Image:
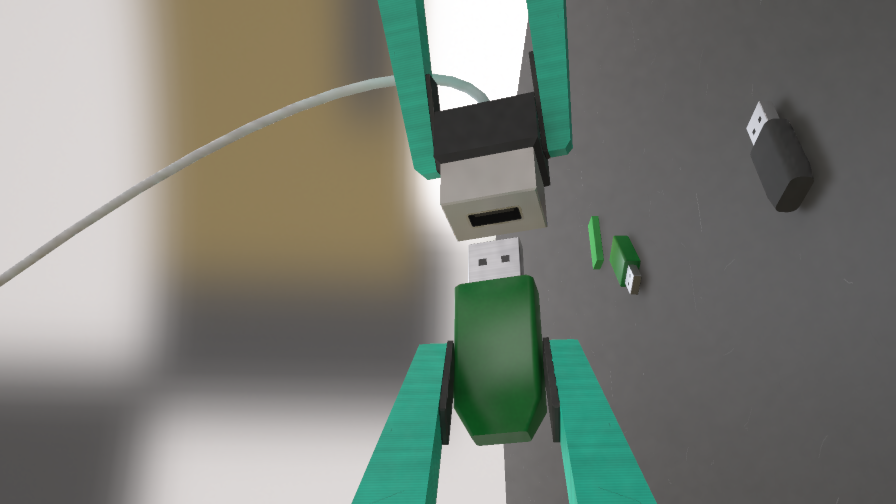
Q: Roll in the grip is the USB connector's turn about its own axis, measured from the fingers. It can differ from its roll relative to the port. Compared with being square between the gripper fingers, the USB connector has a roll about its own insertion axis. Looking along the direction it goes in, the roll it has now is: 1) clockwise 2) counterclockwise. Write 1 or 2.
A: 2
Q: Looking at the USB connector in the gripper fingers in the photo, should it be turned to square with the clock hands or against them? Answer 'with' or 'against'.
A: with
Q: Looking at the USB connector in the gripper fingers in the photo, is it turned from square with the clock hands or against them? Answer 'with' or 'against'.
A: against
